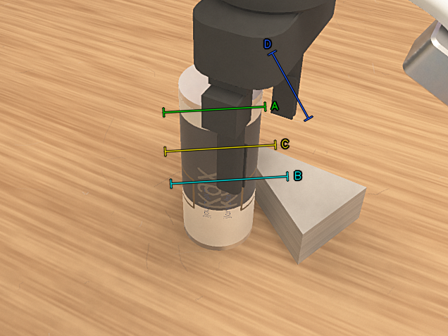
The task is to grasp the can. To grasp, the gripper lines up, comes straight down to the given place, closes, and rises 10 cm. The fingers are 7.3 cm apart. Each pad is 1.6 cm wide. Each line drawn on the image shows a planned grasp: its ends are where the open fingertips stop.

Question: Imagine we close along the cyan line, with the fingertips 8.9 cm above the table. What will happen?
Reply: The fingers miss it, and close on air.
